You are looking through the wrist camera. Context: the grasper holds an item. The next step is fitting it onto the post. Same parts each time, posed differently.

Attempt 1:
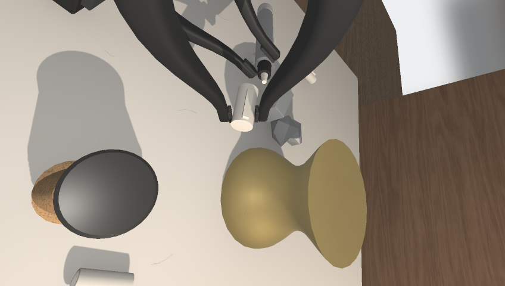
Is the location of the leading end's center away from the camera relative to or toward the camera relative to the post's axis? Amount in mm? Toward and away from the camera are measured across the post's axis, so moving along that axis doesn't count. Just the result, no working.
Away, 0.4 mm
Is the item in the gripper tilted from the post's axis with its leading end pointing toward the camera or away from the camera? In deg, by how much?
Toward, 8°
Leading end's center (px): [248, 89]

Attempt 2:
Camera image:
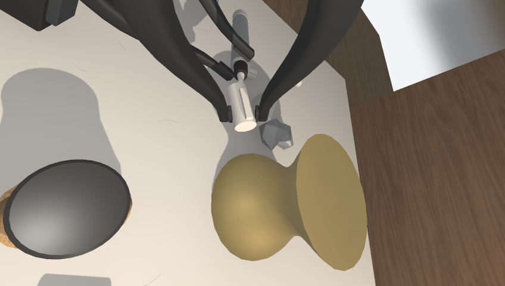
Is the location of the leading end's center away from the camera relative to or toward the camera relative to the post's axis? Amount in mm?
Away, 1.3 mm
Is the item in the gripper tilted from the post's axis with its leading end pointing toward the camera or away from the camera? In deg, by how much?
Toward, 17°
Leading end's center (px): [237, 88]

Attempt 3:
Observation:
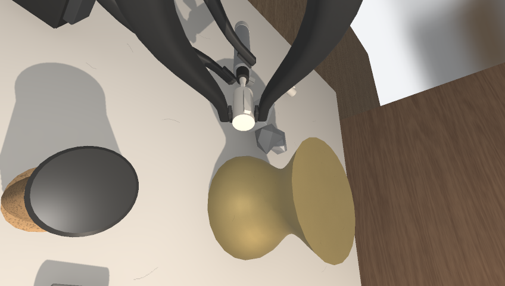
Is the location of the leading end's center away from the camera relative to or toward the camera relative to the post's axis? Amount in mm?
0.0 mm
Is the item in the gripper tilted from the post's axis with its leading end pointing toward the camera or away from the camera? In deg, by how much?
0°
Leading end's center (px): [243, 94]

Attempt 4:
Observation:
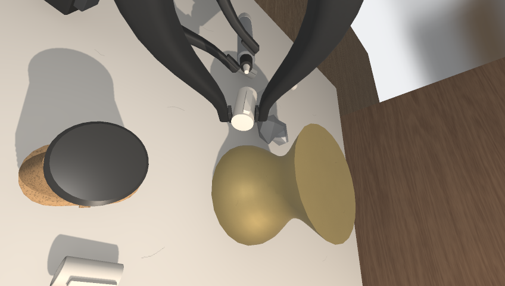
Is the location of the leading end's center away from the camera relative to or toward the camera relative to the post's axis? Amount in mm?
Away, 4.4 mm
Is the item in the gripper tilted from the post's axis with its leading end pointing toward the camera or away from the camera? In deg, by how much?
Away, 1°
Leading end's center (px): [247, 94]

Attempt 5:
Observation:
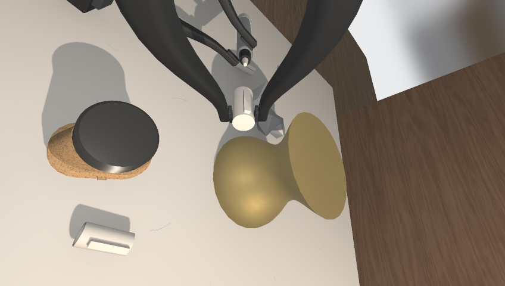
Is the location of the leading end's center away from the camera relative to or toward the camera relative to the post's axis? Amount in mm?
Toward, 0.2 mm
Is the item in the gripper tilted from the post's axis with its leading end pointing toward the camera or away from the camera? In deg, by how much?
Toward, 1°
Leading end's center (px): [243, 94]

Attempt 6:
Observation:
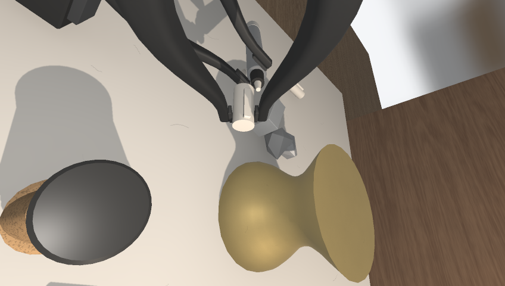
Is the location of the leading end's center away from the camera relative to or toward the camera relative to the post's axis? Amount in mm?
Toward, 1.9 mm
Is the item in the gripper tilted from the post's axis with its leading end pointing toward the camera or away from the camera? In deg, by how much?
Toward, 14°
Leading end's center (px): [243, 89]

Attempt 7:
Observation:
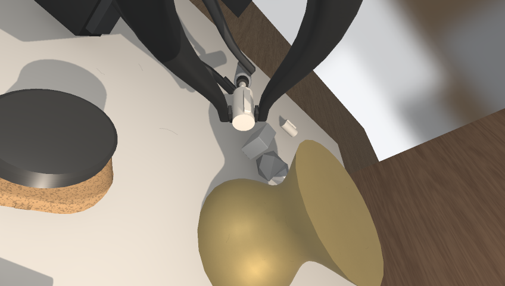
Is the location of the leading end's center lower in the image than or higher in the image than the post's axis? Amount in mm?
Lower, 1.7 mm
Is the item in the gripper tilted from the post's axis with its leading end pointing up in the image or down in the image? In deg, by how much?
Up, 20°
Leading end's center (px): [243, 94]

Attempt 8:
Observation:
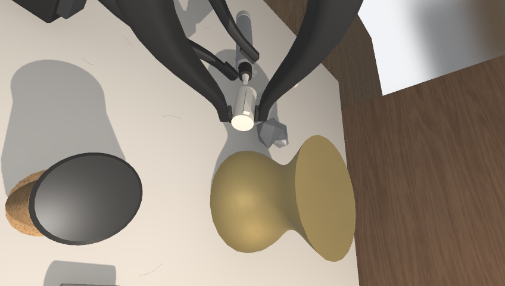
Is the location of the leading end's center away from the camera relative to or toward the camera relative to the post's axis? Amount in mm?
Away, 2.7 mm
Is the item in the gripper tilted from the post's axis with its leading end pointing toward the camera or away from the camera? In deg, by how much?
Away, 2°
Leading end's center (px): [246, 94]
